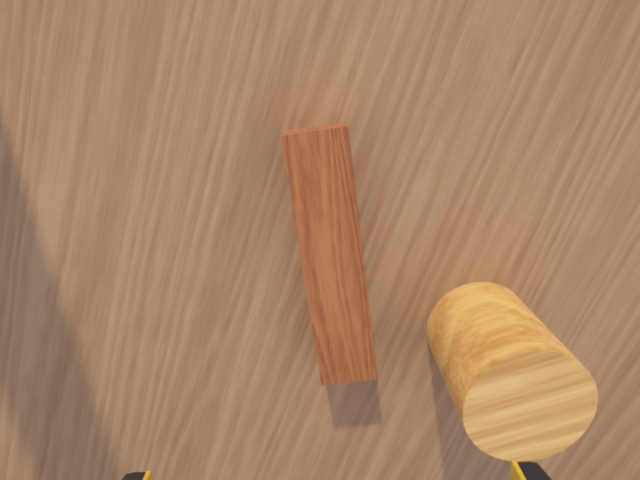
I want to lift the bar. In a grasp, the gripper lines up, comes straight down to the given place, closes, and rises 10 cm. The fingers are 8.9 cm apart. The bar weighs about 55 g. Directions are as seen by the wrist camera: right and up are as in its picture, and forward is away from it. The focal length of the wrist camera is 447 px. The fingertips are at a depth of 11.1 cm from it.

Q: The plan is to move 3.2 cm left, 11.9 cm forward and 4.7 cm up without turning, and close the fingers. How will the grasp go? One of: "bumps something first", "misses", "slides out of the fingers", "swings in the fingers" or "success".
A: bumps something first

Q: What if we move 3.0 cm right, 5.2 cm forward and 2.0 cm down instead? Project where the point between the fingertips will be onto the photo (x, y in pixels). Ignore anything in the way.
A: [409, 452]
